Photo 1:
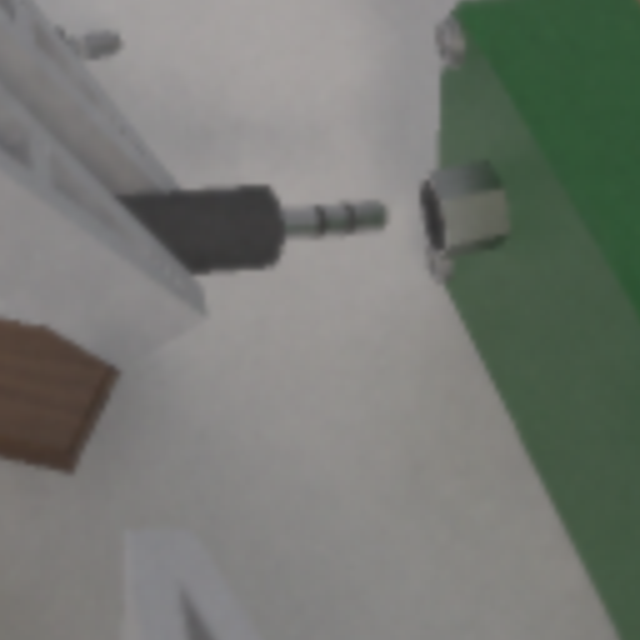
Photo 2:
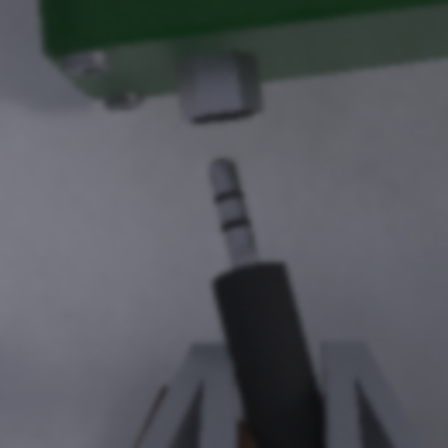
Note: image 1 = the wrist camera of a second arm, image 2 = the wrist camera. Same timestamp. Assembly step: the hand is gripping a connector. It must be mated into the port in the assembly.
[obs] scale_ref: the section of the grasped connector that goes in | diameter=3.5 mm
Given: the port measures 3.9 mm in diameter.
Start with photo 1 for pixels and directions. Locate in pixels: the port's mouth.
(433, 216)
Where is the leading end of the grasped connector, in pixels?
(382, 215)
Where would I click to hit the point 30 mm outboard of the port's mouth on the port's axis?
(160, 271)
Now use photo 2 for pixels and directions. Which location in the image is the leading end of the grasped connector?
(220, 162)
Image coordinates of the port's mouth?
(222, 117)
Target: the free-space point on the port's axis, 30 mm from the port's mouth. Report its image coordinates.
(256, 370)
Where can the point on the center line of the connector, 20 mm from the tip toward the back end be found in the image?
(261, 324)
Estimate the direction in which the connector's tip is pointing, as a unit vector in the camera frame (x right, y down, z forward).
[-0.26, -0.85, 0.45]
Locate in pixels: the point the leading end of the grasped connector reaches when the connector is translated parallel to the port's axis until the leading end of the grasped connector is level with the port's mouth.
(214, 117)
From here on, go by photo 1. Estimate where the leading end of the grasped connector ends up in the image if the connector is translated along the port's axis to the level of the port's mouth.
(430, 206)
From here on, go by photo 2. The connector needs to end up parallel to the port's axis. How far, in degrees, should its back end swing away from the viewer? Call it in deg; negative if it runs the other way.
+15
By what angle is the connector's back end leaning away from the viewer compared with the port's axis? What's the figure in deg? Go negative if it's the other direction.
-15
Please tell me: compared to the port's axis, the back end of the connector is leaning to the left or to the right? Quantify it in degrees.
6° right
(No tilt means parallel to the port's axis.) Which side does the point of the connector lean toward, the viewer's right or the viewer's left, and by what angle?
The viewer's left, 6°
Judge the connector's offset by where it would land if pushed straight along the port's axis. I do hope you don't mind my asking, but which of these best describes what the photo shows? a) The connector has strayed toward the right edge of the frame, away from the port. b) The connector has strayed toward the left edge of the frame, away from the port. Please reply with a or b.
b
